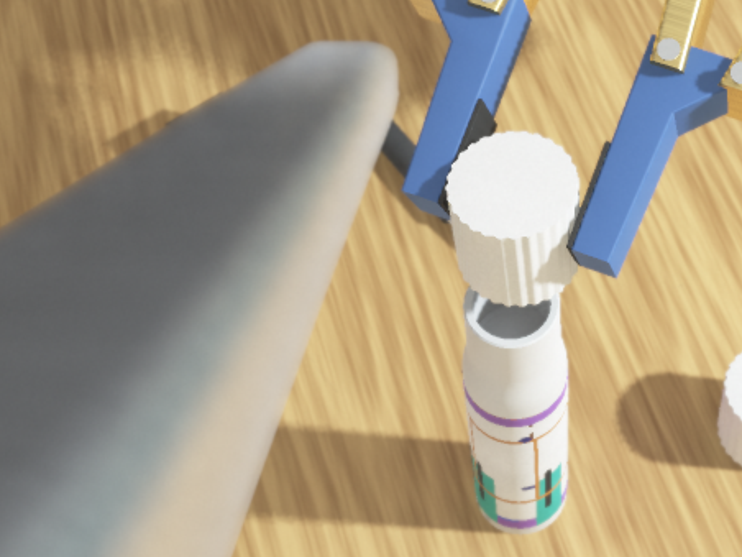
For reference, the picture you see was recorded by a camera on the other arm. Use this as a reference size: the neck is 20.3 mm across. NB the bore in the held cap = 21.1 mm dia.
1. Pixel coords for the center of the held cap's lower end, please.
(519, 252)

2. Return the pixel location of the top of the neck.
(511, 303)

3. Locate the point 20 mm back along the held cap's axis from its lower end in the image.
(513, 196)

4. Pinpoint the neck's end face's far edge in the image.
(509, 263)

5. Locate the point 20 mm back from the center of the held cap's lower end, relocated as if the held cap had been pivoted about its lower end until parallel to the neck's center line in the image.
(517, 199)

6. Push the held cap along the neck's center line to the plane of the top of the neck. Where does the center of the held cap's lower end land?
(521, 286)

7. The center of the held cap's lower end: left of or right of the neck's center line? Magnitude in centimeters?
Right, 0.2 cm

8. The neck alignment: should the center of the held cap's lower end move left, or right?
Left

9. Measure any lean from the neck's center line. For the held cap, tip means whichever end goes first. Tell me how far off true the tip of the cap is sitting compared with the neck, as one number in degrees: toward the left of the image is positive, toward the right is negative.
-2°

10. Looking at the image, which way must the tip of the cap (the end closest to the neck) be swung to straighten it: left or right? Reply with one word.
left

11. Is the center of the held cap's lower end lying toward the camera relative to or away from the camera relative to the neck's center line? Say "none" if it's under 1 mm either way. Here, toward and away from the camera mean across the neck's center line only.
Away

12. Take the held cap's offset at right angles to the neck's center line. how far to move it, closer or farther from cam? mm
closer, 4 mm

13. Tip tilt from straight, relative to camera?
2° toward the camera.

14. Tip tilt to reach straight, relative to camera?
2° away from the camera.
